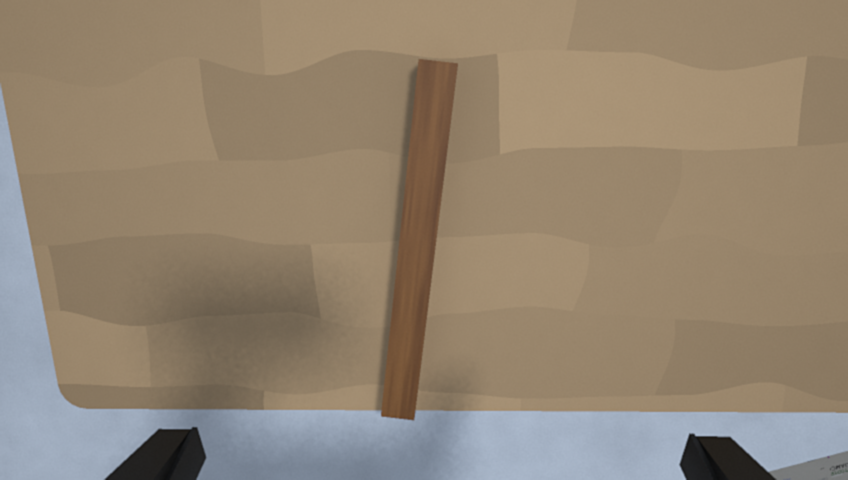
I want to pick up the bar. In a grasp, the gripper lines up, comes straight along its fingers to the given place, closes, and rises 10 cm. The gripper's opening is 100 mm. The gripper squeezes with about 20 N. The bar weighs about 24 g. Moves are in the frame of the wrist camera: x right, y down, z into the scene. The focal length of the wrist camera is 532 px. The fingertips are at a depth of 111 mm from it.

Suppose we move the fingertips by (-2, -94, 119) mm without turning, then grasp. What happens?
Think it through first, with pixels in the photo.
Open fingertips: (311, 121) and (543, 120)
Their height above the table: 11 mm
Way in: clear.
The fingers overlap it by 5 mm from their tips.
Width at the pads: 16 mm
Once gripped, the pads press on it about 5° from head-on.
Weight: about 24 g
Center of mass: (416, 250)
The pads can hold that.
Answer: It's held firmly, and lifts cleanly.
